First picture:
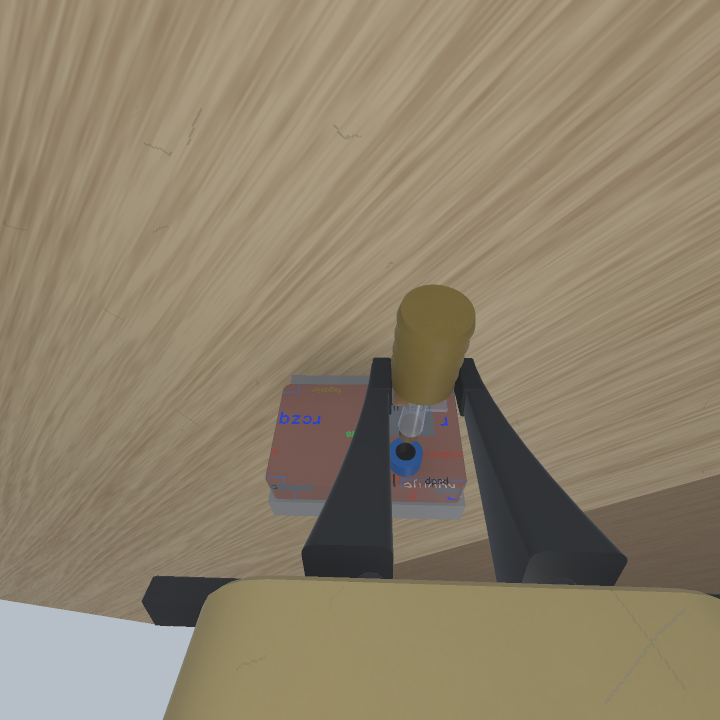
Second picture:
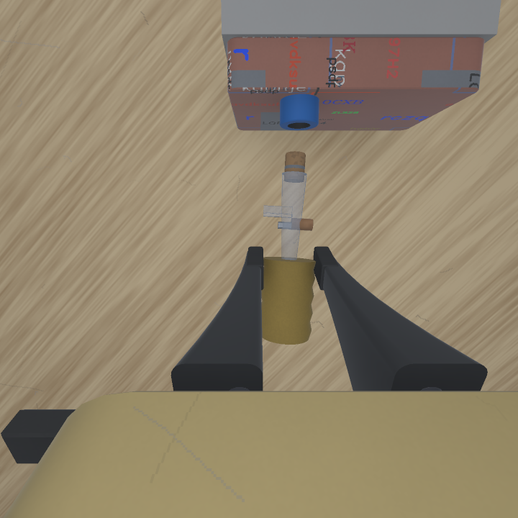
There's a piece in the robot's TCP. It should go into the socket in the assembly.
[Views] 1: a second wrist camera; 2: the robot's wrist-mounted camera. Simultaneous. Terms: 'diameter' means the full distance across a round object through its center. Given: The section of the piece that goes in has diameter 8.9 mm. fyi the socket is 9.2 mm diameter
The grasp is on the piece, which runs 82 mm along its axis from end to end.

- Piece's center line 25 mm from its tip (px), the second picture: (292, 211)
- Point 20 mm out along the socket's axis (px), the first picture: (407, 428)
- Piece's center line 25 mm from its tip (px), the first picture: (414, 407)

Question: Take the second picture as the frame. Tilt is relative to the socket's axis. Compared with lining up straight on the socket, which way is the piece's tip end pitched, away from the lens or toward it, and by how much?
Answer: Away from the lens, 5°

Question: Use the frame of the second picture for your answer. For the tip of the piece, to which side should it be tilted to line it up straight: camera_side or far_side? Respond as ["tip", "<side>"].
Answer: ["tip", "camera_side"]
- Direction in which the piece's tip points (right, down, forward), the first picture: [-0.01, 0.60, 0.80]

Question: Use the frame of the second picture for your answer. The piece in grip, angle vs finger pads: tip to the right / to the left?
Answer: Right
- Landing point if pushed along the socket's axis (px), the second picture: (296, 127)
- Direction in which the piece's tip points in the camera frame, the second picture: [0.05, -0.99, -0.09]

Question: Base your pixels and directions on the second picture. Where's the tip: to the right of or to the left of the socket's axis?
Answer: Left

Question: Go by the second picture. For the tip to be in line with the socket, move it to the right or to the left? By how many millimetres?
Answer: 1.2 mm right
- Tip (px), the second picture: (295, 153)
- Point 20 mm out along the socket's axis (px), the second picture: (297, 174)
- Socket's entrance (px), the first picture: (405, 451)

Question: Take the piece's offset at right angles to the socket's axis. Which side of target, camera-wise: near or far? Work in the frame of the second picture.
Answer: Far.

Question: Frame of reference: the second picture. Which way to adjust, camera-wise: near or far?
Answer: Near.
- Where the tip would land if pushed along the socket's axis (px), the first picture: (407, 446)
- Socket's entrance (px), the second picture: (298, 125)
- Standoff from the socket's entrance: 11.1 mm
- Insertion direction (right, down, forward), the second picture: [0.00, -0.99, -0.17]
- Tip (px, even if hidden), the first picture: (408, 434)

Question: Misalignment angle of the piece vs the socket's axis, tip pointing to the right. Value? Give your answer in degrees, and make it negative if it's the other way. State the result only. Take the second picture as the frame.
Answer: 2

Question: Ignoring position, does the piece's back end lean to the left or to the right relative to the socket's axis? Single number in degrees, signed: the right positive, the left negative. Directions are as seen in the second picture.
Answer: -2
